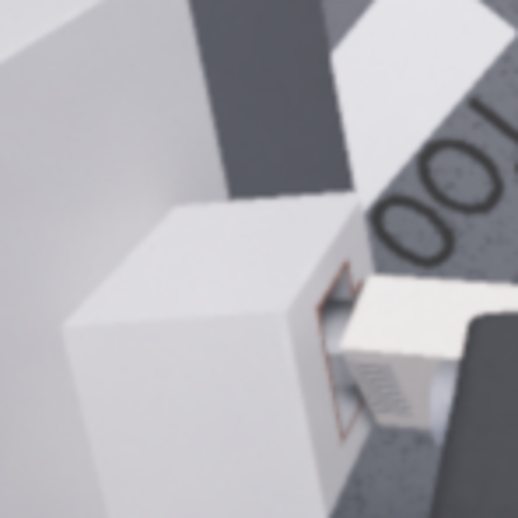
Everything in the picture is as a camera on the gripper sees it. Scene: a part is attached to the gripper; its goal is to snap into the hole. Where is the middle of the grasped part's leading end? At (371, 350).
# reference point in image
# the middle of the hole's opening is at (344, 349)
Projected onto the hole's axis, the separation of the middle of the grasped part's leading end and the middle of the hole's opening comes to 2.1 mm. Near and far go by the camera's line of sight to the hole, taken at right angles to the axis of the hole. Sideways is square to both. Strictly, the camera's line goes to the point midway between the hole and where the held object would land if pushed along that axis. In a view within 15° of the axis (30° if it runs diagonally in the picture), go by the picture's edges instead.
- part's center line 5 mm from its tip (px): (426, 355)
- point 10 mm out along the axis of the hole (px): (460, 341)
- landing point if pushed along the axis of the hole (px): (347, 352)
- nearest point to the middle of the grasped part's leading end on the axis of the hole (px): (369, 347)
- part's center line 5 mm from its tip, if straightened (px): (429, 346)
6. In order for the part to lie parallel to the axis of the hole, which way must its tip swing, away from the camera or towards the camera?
towards
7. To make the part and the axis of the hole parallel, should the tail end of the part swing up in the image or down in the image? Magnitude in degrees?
up, 8 degrees
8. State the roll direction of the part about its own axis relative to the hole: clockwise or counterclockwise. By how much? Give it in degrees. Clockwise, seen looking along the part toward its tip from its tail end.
counterclockwise, 24 degrees
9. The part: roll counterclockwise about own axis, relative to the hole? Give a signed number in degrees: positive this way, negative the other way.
24
